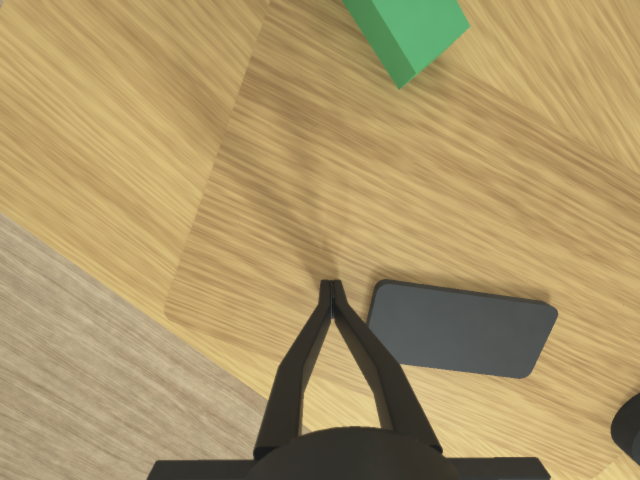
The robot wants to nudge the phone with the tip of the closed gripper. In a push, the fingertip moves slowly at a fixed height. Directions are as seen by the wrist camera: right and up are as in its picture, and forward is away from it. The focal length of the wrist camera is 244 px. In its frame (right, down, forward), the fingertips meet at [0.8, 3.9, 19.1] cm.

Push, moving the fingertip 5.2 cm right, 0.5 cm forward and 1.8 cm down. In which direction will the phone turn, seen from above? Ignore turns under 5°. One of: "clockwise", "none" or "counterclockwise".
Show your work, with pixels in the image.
The push goes from [330, 290] to [394, 311].
In the image, it goes mostly right.
The center of mass is at [455, 330].
The push's line passes through the center of mass.
Pushing right, through the center of mass, slides it with almost no turn.
Answer: none

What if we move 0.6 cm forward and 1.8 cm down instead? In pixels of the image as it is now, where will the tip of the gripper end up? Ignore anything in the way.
[330, 310]
